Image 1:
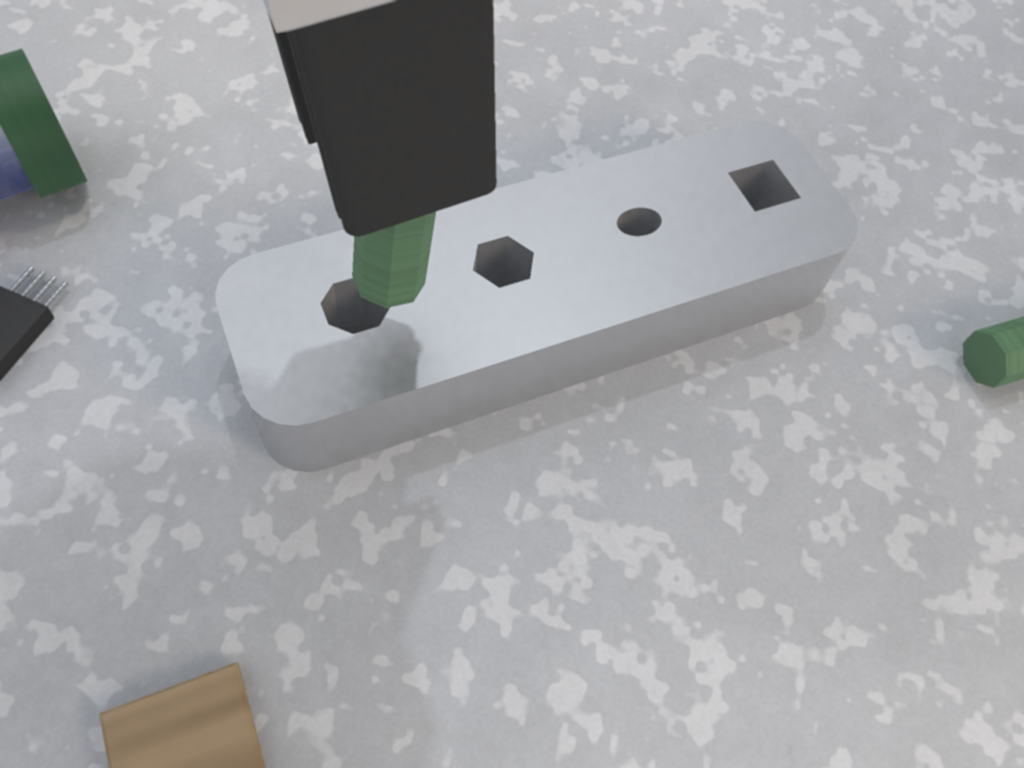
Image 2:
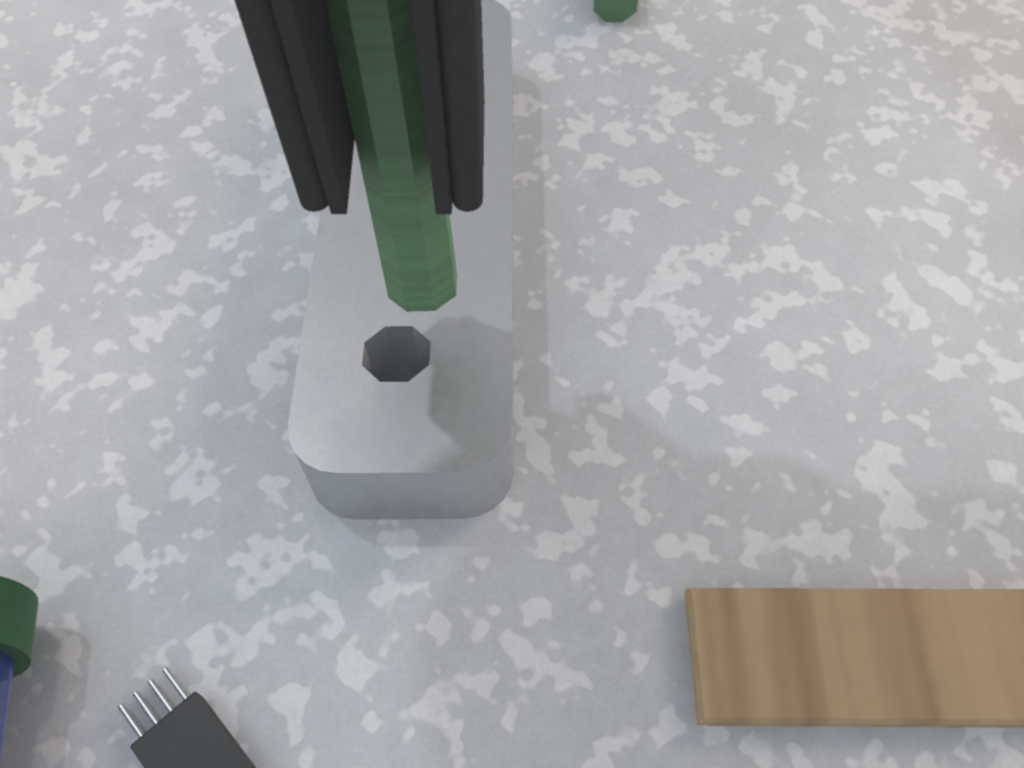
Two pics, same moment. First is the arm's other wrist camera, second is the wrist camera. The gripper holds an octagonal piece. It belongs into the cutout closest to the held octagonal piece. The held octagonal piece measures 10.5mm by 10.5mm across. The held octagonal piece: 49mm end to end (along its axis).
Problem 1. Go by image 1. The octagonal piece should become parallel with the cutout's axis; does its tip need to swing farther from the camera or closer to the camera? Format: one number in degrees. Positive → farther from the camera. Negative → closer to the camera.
3
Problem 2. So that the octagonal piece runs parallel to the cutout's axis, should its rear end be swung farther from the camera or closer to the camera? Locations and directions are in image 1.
closer
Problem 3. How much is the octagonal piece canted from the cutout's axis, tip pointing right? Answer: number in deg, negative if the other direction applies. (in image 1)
-7
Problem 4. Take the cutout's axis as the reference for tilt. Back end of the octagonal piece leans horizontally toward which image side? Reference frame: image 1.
Right
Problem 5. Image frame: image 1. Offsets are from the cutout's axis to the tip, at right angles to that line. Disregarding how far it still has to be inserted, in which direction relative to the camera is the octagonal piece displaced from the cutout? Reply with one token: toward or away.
toward
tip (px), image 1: [388, 279]
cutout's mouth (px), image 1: [355, 304]
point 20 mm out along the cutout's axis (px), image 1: [345, 227]
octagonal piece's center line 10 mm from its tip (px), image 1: [393, 235]
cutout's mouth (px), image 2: [396, 353]
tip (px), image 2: [423, 286]
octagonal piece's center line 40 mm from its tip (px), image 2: [383, 49]
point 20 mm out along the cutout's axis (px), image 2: [379, 276]
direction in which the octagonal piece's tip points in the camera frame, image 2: [0.05, 0.63, 0.77]
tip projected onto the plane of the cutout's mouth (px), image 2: [430, 330]
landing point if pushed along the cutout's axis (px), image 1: [392, 321]
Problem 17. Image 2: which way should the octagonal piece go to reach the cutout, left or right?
left
